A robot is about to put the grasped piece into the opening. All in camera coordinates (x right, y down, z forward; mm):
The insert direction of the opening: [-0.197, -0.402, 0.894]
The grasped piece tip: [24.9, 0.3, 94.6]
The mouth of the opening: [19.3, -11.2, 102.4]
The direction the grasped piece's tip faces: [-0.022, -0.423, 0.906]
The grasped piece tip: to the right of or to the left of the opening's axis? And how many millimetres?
3.2 mm right

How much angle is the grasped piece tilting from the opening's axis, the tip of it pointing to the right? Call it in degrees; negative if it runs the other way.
10

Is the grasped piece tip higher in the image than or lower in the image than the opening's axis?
Lower

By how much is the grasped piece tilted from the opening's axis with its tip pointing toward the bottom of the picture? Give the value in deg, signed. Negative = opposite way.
-1
